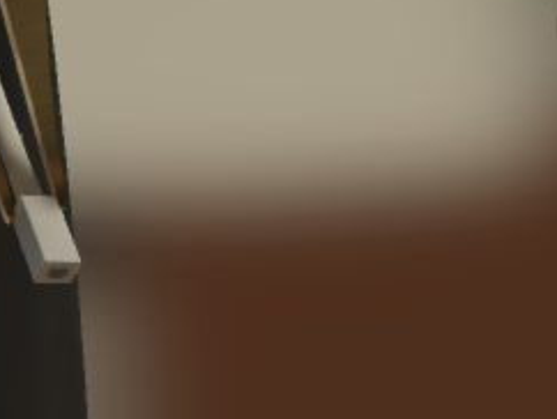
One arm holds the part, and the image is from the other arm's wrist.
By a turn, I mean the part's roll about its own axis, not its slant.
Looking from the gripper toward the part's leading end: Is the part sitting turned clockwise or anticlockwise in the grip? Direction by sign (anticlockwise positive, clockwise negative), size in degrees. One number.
23
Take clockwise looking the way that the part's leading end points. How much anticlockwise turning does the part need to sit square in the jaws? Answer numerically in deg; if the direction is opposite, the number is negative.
-23
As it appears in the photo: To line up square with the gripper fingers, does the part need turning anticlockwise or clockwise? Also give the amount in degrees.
23° anticlockwise
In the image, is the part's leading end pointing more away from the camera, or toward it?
Toward
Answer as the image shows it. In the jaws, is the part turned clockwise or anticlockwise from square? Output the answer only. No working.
Clockwise
